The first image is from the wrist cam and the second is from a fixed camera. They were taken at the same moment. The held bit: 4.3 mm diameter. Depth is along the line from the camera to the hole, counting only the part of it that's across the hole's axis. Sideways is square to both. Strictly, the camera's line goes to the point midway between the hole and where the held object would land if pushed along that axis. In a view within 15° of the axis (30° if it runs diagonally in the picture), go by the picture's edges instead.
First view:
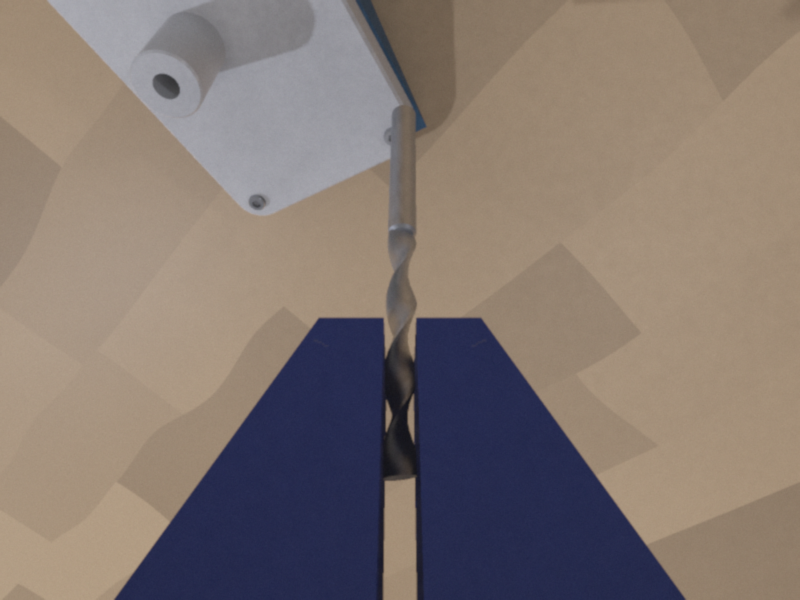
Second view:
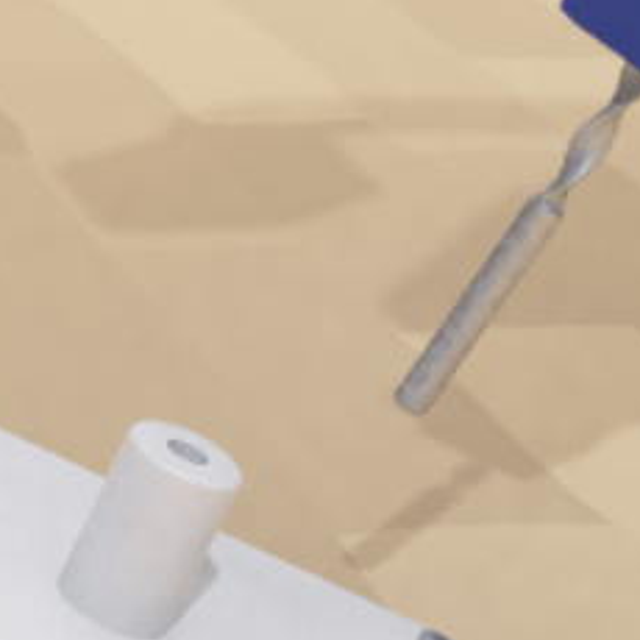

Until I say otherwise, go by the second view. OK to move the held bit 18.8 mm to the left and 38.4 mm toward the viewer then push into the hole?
No. Tilt the held bit's back end 7° to the left and 4° away from the viewer, pivoting on its leading end. Then make that move, and guide it straight in.
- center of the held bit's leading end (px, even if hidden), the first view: [403, 113]
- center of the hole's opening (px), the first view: [166, 86]
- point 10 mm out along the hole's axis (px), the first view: [148, 114]
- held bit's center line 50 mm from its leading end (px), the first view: [400, 360]
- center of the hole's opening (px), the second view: [187, 452]
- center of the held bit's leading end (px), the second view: [408, 405]
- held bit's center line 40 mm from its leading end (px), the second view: [604, 124]
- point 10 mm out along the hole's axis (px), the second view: [229, 367]
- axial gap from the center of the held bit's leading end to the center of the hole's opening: 2.9 mm
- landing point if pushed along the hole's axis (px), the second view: [397, 427]
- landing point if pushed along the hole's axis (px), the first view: [403, 106]
